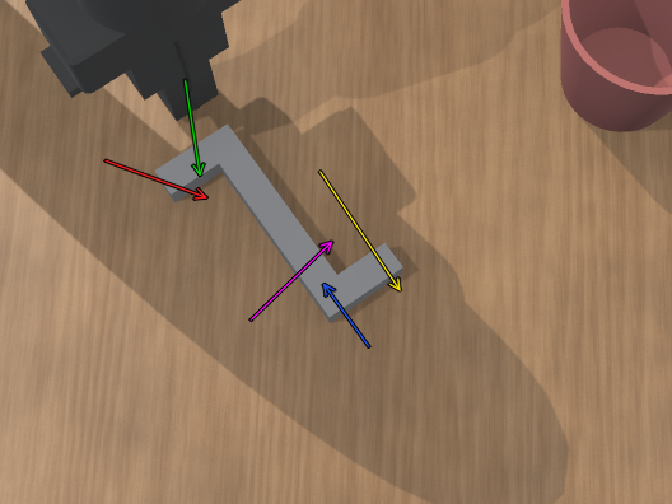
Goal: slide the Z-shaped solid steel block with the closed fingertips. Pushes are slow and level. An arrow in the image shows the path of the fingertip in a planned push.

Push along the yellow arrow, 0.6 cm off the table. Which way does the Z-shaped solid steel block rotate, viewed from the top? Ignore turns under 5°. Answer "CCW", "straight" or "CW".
CW
